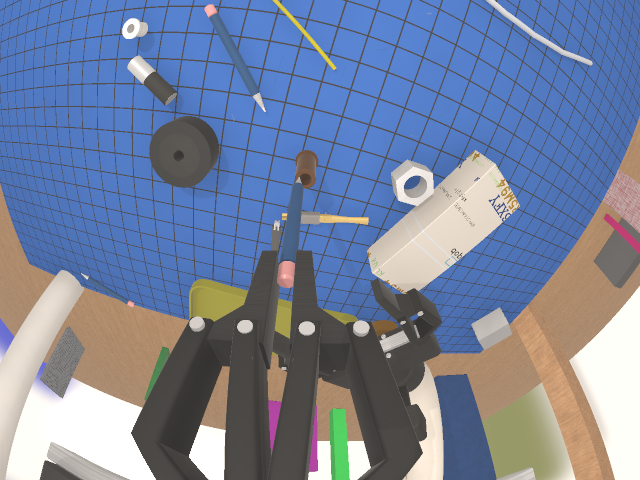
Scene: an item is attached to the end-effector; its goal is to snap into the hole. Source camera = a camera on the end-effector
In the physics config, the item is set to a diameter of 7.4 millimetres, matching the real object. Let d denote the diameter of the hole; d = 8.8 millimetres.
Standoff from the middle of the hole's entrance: 1.4 mm
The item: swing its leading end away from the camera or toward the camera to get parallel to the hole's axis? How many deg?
Away, 1°
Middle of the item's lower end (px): (299, 177)
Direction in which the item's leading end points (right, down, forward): [-0.01, -0.60, 0.80]
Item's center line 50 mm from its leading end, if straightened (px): (294, 215)
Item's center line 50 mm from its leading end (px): (294, 216)
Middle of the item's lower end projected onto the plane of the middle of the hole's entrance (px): (299, 176)
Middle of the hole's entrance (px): (305, 179)
